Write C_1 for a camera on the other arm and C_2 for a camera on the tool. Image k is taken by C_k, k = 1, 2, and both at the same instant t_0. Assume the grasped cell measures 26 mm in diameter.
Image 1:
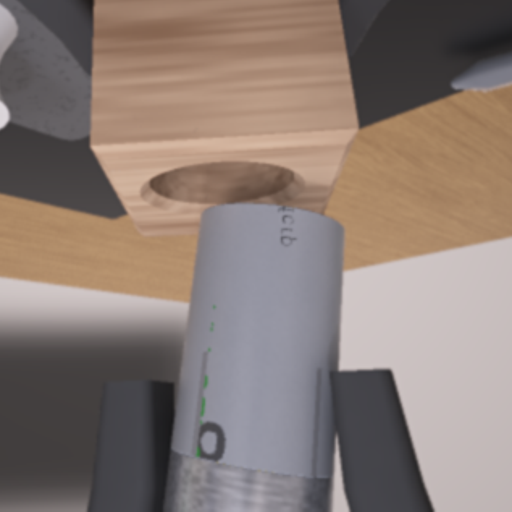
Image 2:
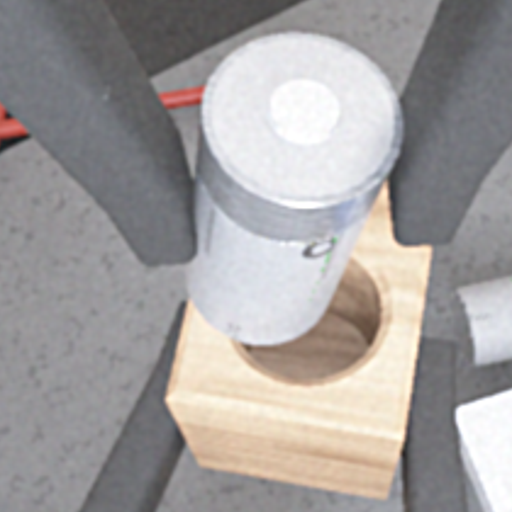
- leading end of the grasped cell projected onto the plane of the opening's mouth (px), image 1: (268,191)
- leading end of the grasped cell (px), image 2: (259,276)
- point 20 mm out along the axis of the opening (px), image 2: (304,257)
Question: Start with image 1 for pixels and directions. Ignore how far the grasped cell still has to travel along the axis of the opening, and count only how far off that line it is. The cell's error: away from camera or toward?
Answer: Away from the camera.
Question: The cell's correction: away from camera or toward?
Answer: Toward the camera.
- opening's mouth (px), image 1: (222,191)
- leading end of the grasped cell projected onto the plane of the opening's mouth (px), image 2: (261,290)
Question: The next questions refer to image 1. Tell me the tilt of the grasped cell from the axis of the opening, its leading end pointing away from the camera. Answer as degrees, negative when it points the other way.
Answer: -1
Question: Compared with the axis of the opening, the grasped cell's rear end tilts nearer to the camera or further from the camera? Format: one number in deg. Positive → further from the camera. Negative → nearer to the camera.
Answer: +1
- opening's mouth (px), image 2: (306,306)
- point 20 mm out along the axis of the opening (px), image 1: (229,302)
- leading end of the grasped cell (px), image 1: (271,222)
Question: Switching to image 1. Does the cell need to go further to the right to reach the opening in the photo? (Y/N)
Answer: N
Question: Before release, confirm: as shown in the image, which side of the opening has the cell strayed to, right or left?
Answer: Right
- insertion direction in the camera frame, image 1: [-0.03, -0.91, 0.41]
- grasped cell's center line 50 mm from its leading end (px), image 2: (303,114)
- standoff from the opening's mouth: 5.9 mm
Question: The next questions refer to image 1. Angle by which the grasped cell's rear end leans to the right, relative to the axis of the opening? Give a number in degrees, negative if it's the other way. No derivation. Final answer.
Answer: -10
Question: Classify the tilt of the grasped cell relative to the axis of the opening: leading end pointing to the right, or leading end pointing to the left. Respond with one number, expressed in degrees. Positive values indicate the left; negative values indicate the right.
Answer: -10
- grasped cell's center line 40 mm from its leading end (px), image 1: (250,466)
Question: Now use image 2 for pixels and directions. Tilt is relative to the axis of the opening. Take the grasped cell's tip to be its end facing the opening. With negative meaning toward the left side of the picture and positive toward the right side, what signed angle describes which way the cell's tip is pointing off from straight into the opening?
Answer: -10°
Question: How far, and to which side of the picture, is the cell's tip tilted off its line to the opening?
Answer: 10° to the left
